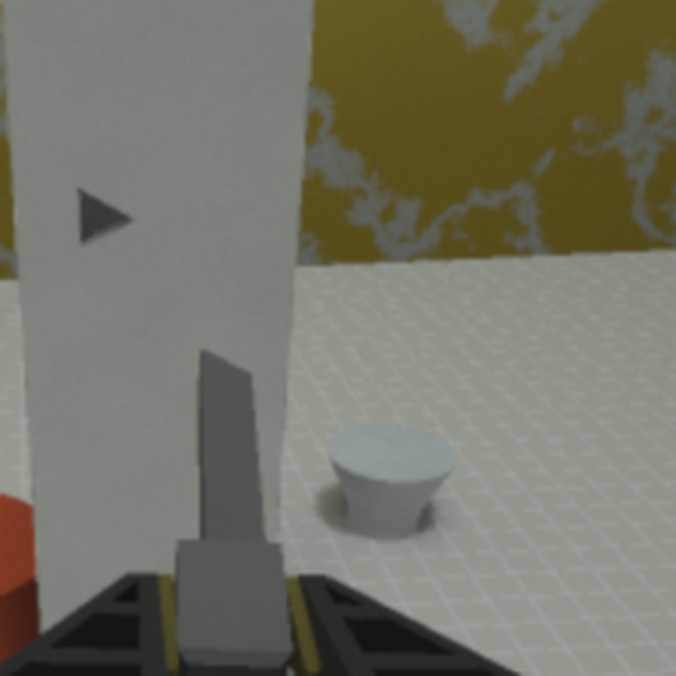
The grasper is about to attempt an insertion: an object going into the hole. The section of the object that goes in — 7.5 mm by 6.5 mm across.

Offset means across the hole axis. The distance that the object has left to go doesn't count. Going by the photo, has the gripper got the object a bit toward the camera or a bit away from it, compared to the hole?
A bit away from the camera, 17 mm.
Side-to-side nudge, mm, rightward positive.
-14 mm
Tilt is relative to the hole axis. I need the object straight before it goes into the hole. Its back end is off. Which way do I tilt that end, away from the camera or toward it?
Toward the camera.
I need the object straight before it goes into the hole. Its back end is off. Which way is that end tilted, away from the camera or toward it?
Away from the camera.
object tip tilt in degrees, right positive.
2
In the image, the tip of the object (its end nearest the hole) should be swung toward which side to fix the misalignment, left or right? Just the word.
left
